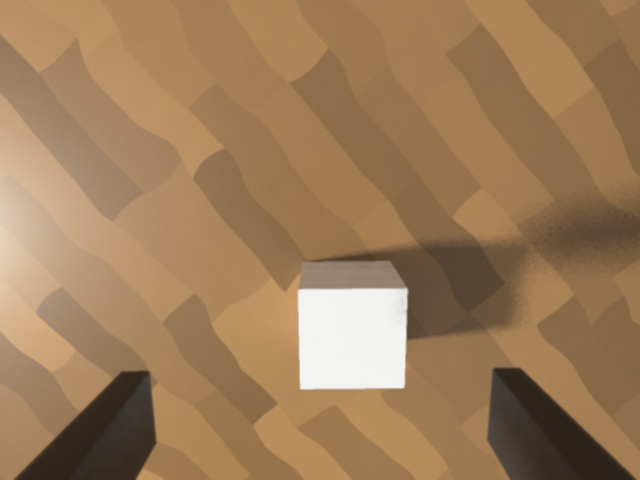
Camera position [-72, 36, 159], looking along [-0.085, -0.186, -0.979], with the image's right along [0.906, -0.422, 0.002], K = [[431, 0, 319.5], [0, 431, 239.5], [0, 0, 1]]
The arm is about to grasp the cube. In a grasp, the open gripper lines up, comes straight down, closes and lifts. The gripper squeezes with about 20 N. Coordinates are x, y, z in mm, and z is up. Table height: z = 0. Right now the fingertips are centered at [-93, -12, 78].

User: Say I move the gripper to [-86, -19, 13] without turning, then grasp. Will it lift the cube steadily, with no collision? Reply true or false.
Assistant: true

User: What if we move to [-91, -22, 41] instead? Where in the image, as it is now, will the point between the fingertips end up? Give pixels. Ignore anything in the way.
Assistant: [343, 361]

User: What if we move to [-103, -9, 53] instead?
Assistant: [281, 356]

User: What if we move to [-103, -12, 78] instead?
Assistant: [279, 424]

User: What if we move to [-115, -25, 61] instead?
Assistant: [266, 442]

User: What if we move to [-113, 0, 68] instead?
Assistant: [222, 371]
